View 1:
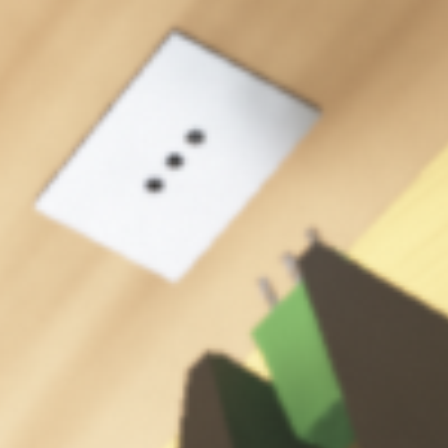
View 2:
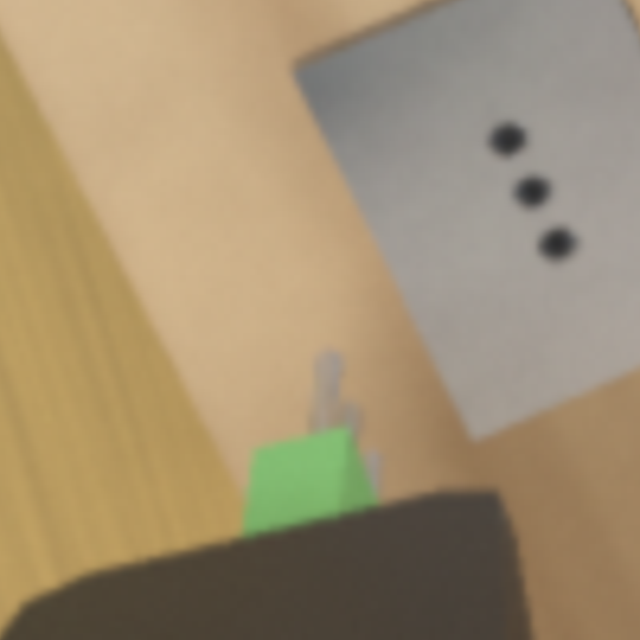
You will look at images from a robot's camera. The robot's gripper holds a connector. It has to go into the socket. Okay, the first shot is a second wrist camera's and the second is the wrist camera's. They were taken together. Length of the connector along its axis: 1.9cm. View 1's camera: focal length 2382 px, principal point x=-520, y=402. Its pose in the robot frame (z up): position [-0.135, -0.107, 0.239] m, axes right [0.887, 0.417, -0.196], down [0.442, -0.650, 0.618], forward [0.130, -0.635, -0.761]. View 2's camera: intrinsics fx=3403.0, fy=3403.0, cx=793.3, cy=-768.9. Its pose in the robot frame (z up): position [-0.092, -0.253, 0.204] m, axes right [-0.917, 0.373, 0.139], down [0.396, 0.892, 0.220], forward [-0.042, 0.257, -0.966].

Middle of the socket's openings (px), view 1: x=174, y=161
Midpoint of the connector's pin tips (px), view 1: x=287, y=257
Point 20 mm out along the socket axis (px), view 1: x=182, y=317
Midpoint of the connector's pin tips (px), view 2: x=349, y=410
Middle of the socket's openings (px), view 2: x=533, y=194
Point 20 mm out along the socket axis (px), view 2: x=571, y=482
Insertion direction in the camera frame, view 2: [-0.14, -0.22, 0.97]
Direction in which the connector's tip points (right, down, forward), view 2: [-0.04, -0.39, 0.92]
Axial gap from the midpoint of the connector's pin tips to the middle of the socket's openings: 7.4 mm
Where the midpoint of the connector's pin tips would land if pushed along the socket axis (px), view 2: x=346, y=308
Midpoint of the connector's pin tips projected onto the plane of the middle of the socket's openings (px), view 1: x=281, y=201
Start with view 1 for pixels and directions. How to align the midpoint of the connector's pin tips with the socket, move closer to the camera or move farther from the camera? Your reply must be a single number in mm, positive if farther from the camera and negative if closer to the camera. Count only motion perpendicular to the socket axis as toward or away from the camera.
-4.5
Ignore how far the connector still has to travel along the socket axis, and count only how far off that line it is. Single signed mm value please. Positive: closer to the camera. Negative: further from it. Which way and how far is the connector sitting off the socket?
-4.5
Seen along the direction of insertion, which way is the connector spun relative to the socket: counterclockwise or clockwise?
It's spun clockwise.
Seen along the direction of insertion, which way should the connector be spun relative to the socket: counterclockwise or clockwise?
It should be spun counterclockwise.
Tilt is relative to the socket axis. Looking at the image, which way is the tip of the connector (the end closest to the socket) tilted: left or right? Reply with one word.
left
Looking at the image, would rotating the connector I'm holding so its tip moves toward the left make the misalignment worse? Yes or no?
Yes
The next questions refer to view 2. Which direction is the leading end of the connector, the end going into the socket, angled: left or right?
right
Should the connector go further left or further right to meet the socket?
right
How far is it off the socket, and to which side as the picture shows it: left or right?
7.7 mm to the left
